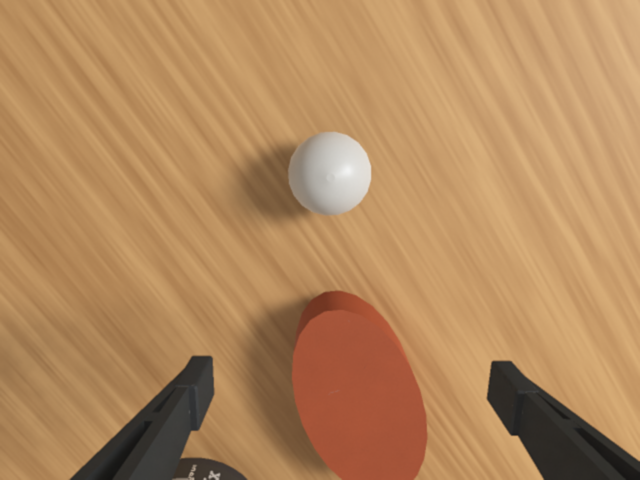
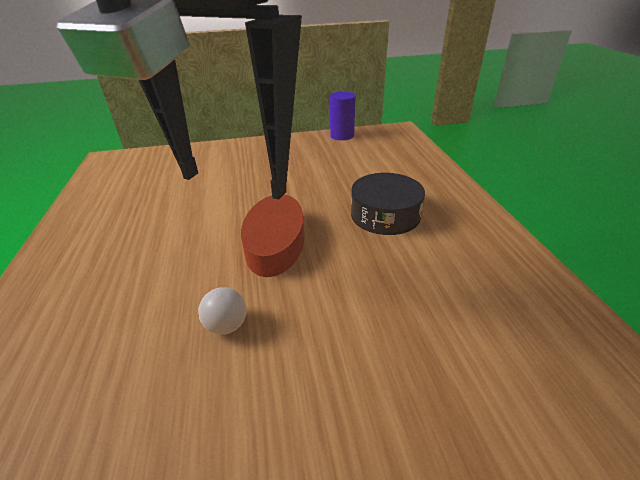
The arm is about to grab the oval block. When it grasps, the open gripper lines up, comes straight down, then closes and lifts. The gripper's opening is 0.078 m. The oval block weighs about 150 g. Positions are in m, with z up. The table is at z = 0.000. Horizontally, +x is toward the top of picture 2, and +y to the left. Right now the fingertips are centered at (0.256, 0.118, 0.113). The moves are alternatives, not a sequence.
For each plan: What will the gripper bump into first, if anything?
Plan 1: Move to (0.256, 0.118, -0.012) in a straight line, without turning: The table
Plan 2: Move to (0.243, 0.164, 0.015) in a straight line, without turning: The ball
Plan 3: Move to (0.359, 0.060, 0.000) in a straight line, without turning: The oval block
